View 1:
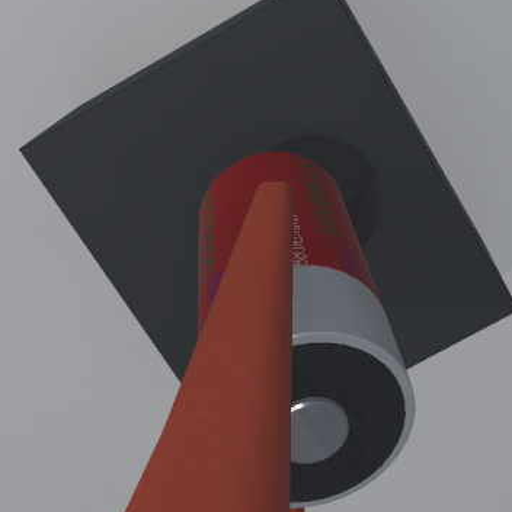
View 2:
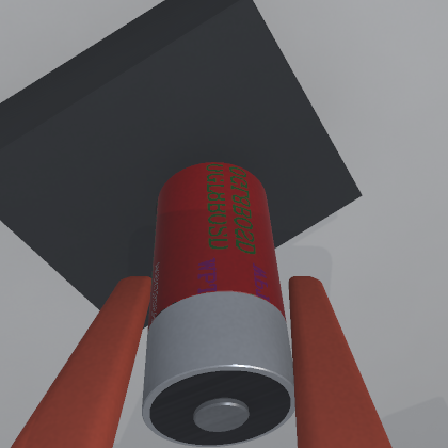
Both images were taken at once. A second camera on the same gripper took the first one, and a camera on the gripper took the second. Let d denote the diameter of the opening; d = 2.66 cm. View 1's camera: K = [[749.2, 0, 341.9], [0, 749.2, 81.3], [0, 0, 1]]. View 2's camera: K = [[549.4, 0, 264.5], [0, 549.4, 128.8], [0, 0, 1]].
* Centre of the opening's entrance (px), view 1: (313,202)
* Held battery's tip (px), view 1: (272,217)
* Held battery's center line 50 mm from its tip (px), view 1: (309,426)
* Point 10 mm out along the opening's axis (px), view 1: (312,222)
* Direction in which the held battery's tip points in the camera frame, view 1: [-0.17, -0.33, 0.93]
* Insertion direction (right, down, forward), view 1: [-0.03, -0.20, 0.98]
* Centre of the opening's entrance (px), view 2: (207,209)
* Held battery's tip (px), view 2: (212,203)
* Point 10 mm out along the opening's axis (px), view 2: (213,233)
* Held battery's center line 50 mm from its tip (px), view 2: (221,411)
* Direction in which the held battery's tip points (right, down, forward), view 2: [-0.11, -0.58, 0.81]
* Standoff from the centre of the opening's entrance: 8.0 mm
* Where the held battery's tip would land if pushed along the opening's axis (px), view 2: (207,185)
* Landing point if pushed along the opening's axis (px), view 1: (275,201)
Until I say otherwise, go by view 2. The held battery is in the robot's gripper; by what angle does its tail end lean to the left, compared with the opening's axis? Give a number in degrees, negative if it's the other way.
9
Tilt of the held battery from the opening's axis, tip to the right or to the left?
Right
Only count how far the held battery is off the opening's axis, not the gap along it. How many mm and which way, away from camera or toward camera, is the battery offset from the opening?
7.1 mm toward the camera.
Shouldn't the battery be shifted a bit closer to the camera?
No
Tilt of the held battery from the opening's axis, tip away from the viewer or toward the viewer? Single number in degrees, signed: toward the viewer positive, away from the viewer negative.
7
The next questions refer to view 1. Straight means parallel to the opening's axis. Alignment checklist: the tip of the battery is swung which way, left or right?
left
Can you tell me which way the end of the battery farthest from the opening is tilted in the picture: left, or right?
Right
